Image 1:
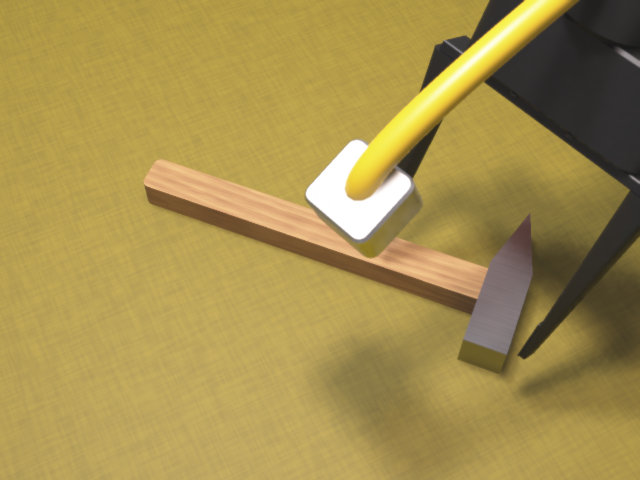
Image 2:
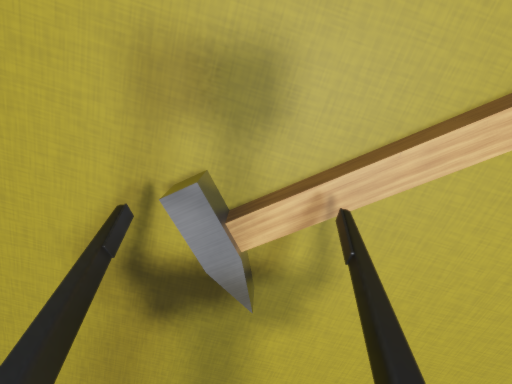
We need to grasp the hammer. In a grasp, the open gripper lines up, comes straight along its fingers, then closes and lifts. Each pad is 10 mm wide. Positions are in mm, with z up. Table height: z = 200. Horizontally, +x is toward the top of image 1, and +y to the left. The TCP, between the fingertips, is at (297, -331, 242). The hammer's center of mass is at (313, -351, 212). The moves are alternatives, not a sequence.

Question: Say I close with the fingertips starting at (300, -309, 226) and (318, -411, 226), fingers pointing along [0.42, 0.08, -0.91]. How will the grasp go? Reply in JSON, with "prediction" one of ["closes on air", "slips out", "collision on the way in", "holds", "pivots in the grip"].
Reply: {"prediction": "slips out"}

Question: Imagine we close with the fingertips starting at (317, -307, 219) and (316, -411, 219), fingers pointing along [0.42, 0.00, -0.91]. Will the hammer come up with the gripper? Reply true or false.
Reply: false

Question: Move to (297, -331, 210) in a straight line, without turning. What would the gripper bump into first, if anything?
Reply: The hammer
